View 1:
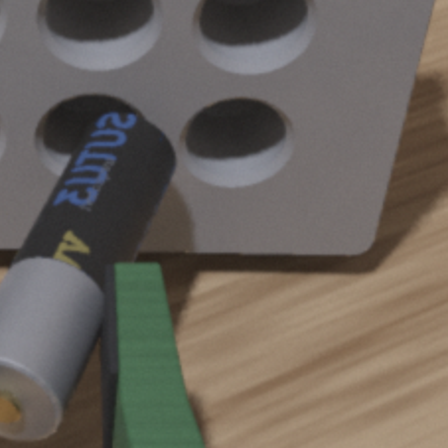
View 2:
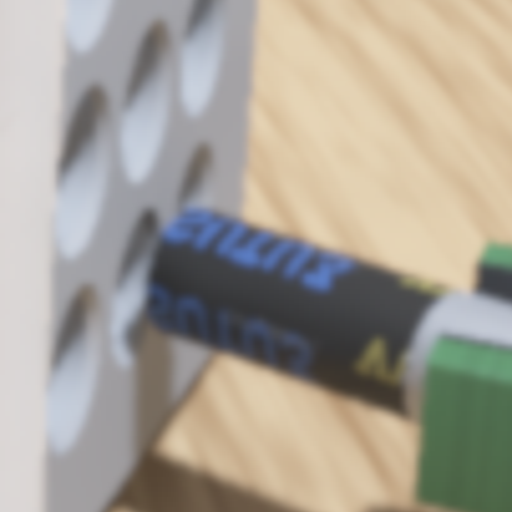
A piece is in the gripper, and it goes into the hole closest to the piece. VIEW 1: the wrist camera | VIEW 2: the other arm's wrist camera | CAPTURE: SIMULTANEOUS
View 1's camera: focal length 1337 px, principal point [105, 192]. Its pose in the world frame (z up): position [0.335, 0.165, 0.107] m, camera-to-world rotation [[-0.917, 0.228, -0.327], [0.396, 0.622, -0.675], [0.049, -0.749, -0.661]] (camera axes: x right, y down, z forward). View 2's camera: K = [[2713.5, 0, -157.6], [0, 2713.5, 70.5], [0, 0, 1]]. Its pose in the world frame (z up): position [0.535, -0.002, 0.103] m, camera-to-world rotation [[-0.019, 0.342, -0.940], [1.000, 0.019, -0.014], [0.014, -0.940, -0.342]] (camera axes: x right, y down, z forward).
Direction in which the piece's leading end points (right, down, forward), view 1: [0.31, -0.61, 0.73]
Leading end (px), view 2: [181, 269]
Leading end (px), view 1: [129, 152]
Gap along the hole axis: 3 mm

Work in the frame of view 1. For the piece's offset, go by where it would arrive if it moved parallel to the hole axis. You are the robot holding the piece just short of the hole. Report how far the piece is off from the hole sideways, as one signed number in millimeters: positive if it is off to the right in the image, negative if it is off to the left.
+5 mm

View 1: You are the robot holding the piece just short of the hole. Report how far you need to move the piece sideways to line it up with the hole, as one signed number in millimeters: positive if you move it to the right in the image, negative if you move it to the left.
-5 mm
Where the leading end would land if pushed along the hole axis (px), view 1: [129, 138]
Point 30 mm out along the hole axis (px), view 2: [417, 338]
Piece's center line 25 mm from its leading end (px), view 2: [381, 337]
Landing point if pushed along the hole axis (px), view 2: [152, 264]

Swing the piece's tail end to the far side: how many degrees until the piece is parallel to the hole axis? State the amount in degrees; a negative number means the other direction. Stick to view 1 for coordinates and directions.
2.3

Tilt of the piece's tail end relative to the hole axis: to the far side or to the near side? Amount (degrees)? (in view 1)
Near side, 2.3°

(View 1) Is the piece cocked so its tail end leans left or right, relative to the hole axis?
Left

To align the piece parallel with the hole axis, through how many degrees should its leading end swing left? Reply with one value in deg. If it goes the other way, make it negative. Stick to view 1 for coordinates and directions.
19.4
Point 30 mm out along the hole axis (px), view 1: [97, 285]
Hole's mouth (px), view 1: [92, 140]
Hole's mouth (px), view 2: [137, 287]

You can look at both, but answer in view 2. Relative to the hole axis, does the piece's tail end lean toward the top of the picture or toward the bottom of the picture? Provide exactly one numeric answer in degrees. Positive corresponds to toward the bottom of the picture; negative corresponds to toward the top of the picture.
7.6

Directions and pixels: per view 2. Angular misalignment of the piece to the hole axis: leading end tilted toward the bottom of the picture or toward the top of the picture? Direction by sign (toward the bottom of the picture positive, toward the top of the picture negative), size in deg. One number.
-7.6
